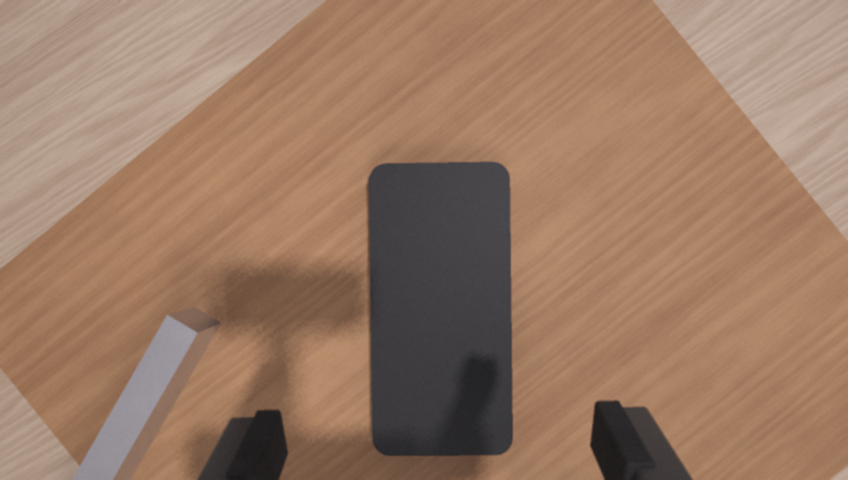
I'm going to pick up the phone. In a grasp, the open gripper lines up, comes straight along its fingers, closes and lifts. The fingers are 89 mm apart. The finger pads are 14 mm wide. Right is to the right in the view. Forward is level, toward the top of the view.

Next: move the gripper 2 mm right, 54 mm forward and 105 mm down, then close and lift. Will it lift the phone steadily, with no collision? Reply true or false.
false

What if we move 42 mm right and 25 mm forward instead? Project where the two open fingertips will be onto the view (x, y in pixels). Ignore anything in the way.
(427, 345) and (737, 336)
